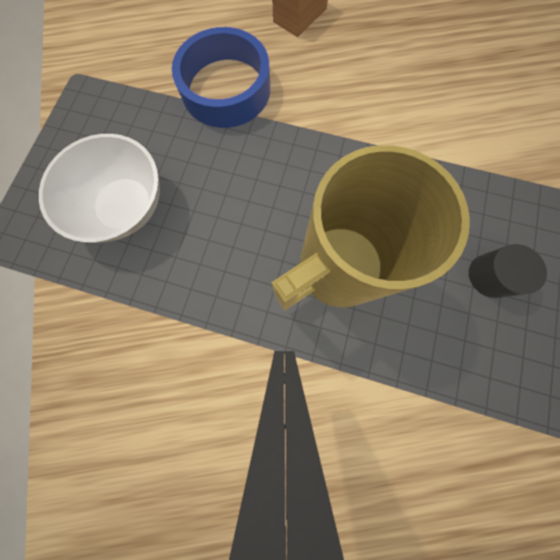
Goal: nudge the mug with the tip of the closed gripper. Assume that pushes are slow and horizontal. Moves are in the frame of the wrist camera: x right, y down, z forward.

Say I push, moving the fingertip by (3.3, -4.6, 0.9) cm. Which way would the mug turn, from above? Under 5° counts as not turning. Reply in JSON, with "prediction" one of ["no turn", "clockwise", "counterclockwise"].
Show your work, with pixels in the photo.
The push goes from (284, 356) to (342, 268).
In the photo, it goes mostly up.
The center of mass is at (348, 255). Projected to the push's height, it's at (361, 239).
The push's line passes through the center of mass.
Pushing up, through the center of mass, slides it with almost no turn.
Answer: {"prediction": "no turn"}

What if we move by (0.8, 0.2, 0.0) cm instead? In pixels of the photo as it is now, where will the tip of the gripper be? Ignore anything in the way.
(298, 359)

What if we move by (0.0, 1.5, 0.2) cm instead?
(284, 383)

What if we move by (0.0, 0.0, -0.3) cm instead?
(284, 358)

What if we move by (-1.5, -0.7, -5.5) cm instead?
(237, 391)

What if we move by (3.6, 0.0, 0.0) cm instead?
(352, 356)

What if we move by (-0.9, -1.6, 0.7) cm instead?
(268, 323)

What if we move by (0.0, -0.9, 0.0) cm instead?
(284, 339)
